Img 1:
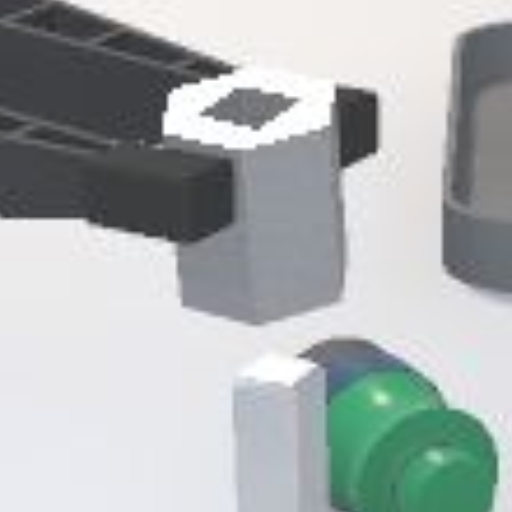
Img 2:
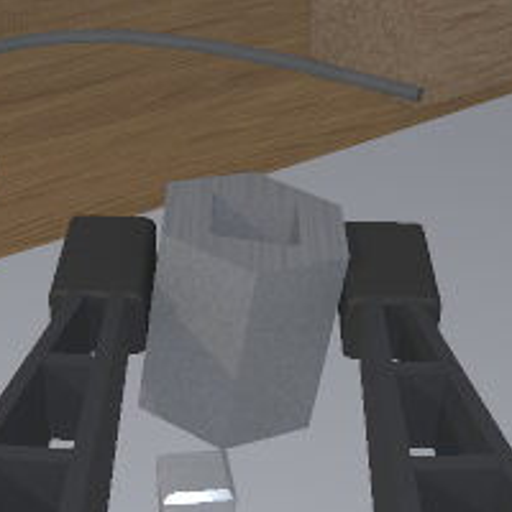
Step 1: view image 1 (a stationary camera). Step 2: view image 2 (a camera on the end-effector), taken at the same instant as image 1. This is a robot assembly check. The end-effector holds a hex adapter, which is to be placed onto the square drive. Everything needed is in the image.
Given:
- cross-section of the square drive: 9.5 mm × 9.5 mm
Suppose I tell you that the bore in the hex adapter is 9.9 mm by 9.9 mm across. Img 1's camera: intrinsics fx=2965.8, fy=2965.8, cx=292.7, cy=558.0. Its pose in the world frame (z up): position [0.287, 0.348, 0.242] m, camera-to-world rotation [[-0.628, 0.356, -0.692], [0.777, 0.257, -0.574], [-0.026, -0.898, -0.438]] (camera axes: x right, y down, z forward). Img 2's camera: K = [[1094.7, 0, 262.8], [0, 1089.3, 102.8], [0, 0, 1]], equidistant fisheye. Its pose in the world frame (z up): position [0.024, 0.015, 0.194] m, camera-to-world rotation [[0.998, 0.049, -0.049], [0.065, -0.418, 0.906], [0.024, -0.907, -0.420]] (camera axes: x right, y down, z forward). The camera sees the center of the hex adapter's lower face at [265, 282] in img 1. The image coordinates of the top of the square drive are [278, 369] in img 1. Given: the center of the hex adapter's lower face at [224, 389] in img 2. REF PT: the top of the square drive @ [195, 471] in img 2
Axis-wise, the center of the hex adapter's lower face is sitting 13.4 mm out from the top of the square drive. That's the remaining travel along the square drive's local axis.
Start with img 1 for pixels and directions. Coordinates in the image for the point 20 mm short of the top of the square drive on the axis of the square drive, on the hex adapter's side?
[274, 224]
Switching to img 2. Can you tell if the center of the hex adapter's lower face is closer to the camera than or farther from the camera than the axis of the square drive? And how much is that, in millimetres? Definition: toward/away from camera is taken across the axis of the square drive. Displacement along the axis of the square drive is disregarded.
farther, 0.9 mm
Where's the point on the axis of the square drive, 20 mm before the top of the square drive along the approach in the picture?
[193, 351]
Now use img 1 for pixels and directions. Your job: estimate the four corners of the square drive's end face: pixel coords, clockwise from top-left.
[237, 375], [264, 354], [318, 362], [292, 384]
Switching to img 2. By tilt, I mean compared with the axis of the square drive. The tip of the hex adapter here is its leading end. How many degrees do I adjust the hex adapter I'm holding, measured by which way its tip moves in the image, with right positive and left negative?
8°
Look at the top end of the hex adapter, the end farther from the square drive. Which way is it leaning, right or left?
Right
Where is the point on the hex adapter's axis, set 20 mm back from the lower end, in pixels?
[249, 252]
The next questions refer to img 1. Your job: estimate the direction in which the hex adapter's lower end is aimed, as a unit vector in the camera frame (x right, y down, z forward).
[0.08, 0.83, 0.55]
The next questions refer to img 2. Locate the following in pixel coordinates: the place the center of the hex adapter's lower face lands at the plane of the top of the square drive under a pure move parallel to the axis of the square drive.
[223, 466]
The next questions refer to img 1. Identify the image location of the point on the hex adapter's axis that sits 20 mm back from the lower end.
[252, 140]
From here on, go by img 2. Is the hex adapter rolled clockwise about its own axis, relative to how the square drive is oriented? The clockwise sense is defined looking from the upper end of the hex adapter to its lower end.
yes
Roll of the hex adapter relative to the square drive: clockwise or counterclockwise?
clockwise
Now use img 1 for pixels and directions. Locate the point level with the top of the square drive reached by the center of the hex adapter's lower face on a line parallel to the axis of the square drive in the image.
[268, 379]
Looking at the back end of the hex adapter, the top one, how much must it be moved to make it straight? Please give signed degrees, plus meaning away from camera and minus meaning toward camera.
+7°
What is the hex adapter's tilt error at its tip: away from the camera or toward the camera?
The tip is off by 7° away from the camera.
